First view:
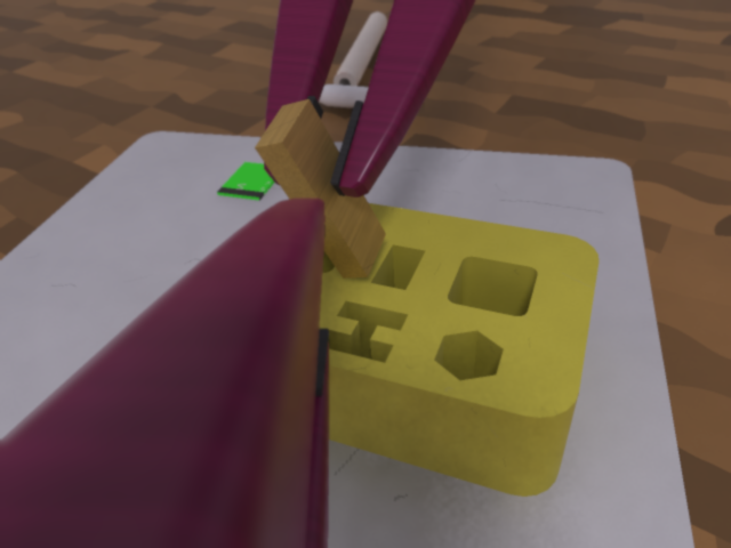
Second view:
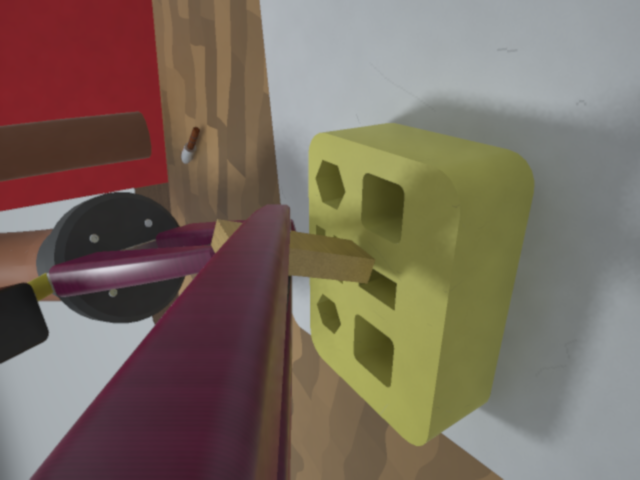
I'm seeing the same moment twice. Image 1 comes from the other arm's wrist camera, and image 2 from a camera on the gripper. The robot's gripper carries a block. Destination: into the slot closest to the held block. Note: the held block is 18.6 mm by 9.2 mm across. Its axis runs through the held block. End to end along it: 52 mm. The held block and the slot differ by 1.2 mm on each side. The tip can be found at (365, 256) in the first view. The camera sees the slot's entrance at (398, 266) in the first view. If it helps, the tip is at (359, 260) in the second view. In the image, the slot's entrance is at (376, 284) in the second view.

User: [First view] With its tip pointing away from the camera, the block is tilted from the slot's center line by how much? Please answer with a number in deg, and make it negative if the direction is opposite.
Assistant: 4
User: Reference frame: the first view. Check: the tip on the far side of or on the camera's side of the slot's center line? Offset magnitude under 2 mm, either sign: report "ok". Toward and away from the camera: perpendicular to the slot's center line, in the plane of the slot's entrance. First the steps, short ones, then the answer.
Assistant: The first view: tip at (365, 256), slot at (398, 266)
The second view: tip at (359, 260), slot at (376, 284)
Let g be the gap along the axis, d the offset away from the first view's camera, and s the offset to the right in the first view
s ≈ -10.7 mm
In the first view it looks 3.7 mm out along the axis: 0.78 g + 0.63 d + 0.02 s = 3.7
In the second view it looks 2.6 mm out along the axis: 0.81 g - 0.56 d + 0.17 s = 2.6
Solving: g = 5.3 mm, d = -0.3 mm
=> ok
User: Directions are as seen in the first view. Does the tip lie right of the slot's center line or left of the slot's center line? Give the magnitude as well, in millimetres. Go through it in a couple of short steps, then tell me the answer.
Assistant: Tip at (365, 256), slot at (398, 266)
Gap along the axis ≈ 5.2 mm
Pushed straight in, it lands at (366, 268)
Its miss has a component of 32.9 px left
Scale that way ≈ 3.08 px/mm
Offset = 32.9 / 3.08 = 10.7 mm
=> 10.7 mm left
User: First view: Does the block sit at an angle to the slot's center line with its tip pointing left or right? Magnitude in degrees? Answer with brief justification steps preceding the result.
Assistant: Tip at (365, 256)
50 mm back along its center line: (286, 129)
If it were straight, that would be at (353, 108)
The difference has a component of 68.2 px left
At about 3.73 px/mm, that's 68.2 / 3.73 = 18.3 mm
Its back end leans asin(18.3 / 50) = 21° that way, so its tip points right
=> 21° right
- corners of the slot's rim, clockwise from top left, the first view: (392, 244), (425, 250), (405, 290), (370, 282)
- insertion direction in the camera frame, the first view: [0.06, 0.77, 0.63]
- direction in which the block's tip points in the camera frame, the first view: [0.42, 0.66, 0.62]
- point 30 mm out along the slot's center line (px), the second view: (309, 310)
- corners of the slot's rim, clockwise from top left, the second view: (359, 260), (397, 283), (394, 311), (358, 286)
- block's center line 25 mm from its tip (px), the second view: (298, 252)
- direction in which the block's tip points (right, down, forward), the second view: [0.88, 0.13, 0.46]
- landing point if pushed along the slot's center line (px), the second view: (370, 257)
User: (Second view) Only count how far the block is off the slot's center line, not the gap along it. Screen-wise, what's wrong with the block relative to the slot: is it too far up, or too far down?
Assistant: It's too far up on the screen.
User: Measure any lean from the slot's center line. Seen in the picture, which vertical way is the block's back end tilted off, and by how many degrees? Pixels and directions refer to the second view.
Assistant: Up, 22°
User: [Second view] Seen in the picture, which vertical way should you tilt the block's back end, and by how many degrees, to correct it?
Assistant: Down, 22°
